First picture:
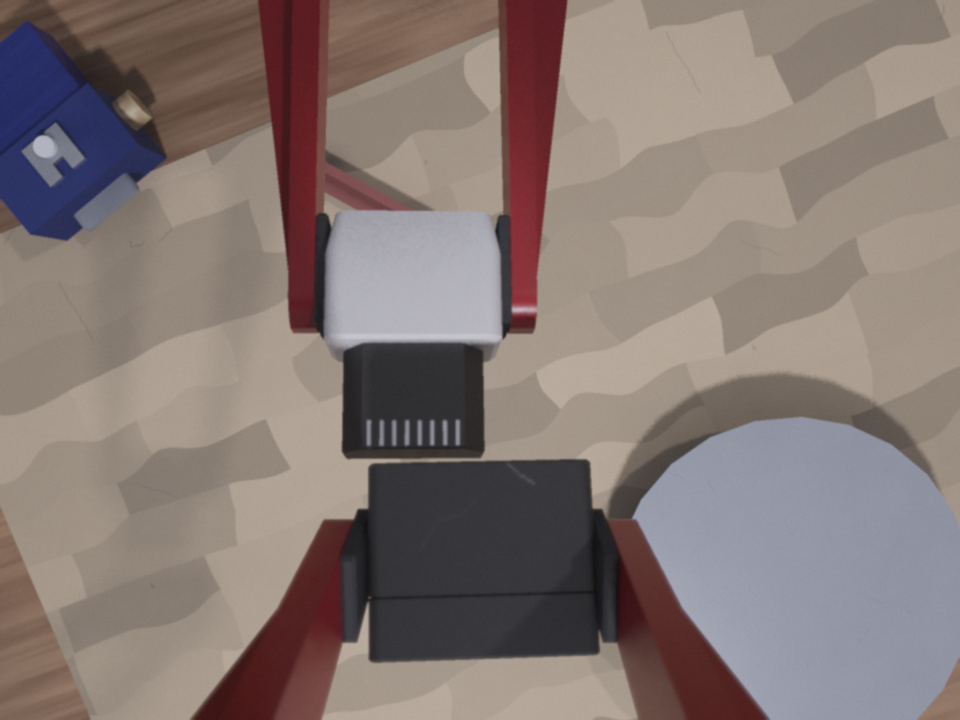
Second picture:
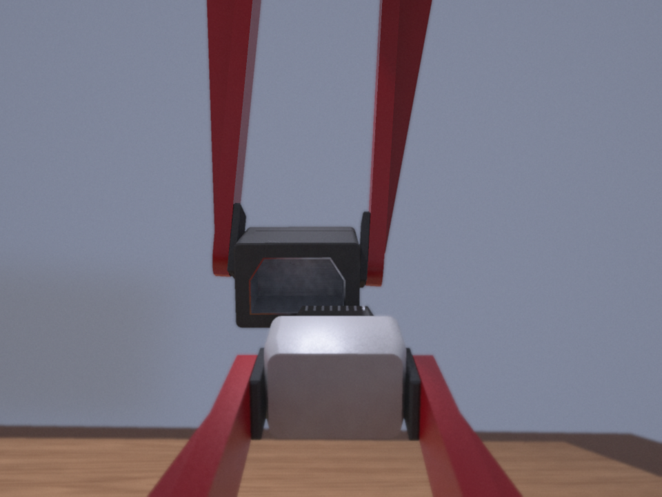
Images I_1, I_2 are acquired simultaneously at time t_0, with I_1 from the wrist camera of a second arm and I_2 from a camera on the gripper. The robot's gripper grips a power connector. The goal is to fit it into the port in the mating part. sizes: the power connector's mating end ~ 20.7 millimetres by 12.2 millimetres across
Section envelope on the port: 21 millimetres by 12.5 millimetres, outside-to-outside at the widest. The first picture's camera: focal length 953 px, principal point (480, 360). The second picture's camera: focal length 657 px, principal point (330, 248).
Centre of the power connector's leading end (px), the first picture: (413, 454)
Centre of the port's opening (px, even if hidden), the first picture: (476, 468)
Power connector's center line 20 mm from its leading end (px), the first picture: (413, 321)
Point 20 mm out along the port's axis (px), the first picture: (472, 325)
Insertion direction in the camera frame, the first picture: [0.03, 0.98, -0.21]
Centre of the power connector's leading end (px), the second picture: (335, 331)
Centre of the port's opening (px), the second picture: (297, 286)
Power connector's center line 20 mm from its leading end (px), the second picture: (335, 365)
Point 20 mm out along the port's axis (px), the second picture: (292, 311)
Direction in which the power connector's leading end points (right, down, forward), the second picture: [0.01, -0.20, 0.98]
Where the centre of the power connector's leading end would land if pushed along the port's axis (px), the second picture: (334, 327)
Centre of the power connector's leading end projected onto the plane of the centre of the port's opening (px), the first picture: (413, 475)

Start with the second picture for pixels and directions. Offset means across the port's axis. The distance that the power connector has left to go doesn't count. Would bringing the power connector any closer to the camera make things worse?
No

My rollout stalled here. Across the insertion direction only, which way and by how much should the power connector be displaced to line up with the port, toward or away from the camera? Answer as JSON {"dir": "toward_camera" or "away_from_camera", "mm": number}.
{"dir": "toward_camera", "mm": 9.1}

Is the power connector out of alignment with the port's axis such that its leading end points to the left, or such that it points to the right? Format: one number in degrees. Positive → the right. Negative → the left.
1

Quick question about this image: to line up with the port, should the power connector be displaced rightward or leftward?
It should be displaced leftward.
